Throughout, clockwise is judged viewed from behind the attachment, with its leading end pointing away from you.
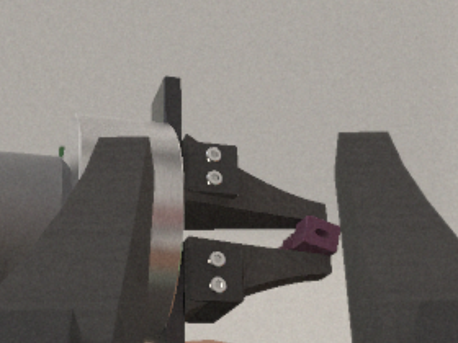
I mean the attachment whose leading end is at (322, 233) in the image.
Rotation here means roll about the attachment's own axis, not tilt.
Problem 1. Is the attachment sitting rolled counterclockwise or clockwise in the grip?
Counterclockwise
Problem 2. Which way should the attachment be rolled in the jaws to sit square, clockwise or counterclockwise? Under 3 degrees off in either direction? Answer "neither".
Clockwise
